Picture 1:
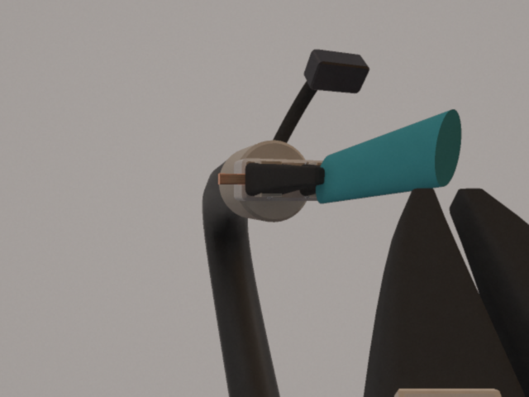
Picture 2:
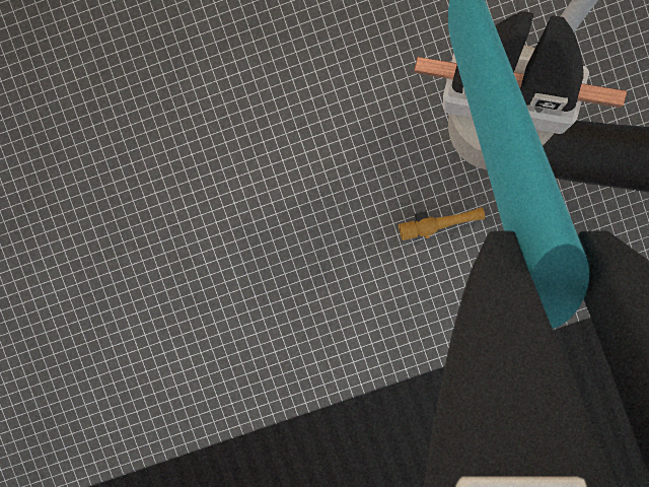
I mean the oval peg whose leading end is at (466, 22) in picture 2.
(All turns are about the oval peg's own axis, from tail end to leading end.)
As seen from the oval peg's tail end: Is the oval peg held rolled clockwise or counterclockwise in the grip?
Counterclockwise
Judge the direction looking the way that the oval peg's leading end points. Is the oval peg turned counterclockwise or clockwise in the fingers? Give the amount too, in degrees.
15° counterclockwise
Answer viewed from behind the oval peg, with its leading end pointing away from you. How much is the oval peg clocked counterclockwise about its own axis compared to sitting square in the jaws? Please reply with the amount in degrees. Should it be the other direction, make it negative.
15
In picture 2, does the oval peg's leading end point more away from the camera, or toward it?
Away
